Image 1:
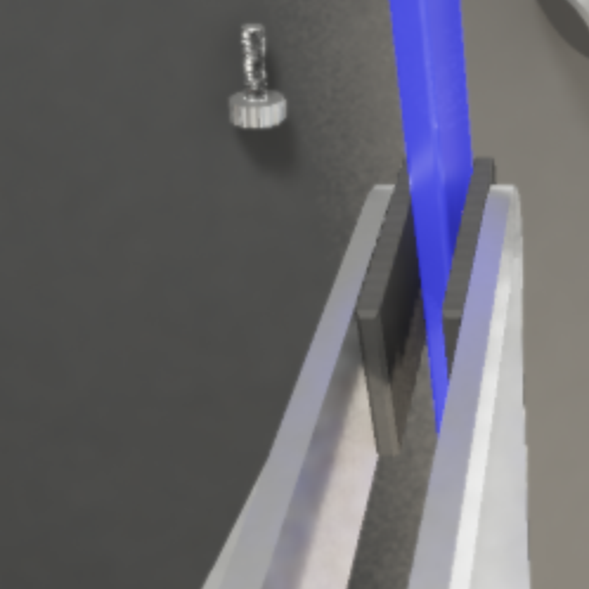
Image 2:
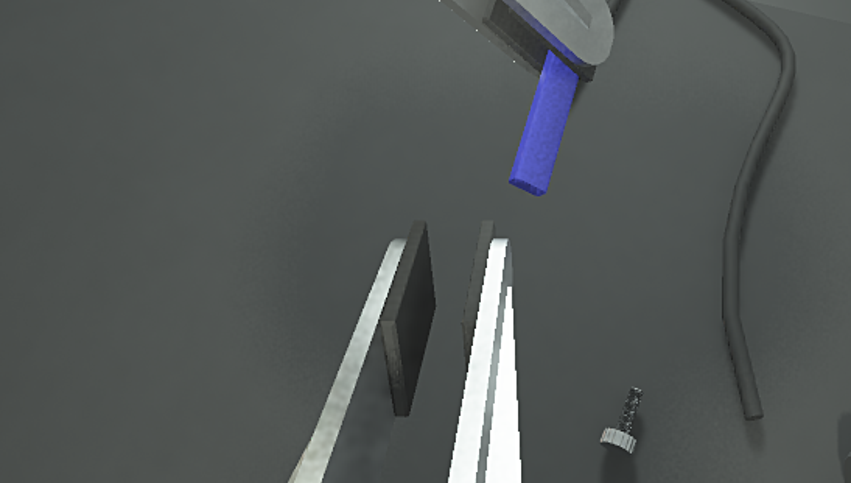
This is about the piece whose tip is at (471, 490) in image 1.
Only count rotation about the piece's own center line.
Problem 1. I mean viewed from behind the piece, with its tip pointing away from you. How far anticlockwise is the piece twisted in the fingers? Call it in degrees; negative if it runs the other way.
-18.1
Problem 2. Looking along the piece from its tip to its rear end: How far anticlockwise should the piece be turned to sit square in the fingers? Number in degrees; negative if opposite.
-18.1
